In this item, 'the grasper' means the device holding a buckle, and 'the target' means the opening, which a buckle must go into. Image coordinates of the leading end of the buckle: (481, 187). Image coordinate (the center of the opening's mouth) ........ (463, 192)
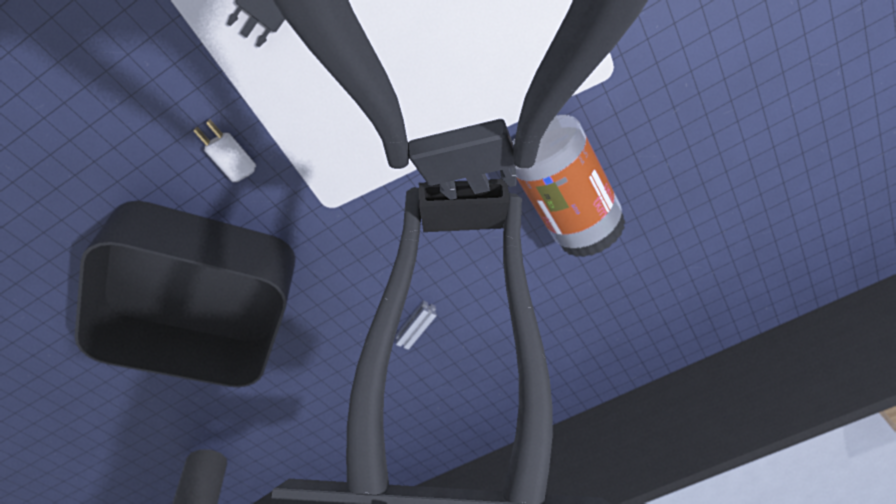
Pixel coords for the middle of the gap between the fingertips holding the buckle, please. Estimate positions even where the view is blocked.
(461, 157)

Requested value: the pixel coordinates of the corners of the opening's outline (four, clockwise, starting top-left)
(424, 187), (502, 183), (503, 197), (425, 201)

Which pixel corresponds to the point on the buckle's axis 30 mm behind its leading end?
(461, 150)

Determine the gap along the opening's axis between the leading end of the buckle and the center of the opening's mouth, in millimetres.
5.2 mm

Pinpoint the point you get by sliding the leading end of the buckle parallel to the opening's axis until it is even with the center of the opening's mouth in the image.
(481, 193)

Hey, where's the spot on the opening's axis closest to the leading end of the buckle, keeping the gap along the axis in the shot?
(464, 186)

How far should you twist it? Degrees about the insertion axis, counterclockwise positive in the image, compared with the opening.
-3

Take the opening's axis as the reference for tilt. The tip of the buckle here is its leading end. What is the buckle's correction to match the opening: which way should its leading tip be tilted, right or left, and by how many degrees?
Left, 16 degrees

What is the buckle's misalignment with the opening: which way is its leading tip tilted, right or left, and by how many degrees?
Right, 16 degrees

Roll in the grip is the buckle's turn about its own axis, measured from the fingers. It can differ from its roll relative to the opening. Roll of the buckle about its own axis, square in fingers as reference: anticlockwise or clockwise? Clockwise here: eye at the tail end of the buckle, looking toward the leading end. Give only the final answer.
Anticlockwise
